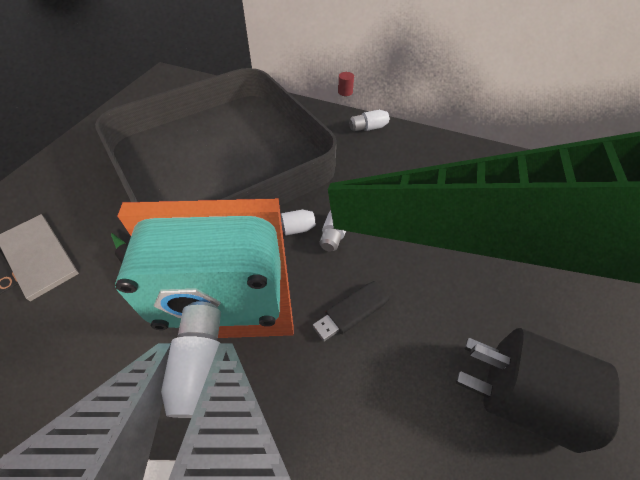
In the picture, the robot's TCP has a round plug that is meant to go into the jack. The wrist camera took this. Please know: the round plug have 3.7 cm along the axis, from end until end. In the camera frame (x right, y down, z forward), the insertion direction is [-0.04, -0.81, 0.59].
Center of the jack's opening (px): (186, 305)
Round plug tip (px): (203, 306)
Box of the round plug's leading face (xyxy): [189, 301, 216, 310]
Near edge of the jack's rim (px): (188, 297)
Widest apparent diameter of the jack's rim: 39 px
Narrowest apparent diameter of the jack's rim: 16 px
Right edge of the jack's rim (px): (206, 307)
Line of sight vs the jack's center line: 64°
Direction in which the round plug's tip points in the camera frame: [0.00, -0.86, 0.51]
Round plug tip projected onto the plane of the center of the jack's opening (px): (203, 304)
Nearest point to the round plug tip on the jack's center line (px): (186, 307)
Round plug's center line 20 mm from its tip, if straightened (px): (194, 359)

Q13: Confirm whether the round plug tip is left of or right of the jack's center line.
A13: Right

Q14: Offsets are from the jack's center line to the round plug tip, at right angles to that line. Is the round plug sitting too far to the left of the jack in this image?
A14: No

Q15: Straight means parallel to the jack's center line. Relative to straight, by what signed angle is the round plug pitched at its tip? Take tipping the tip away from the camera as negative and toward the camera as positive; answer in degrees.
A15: +6°

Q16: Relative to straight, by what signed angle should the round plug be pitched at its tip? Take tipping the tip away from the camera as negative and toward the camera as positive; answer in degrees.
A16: -6°

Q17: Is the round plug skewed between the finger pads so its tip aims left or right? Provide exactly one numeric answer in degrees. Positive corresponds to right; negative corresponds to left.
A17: 0

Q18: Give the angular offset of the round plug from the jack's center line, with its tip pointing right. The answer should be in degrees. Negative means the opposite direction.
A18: 0
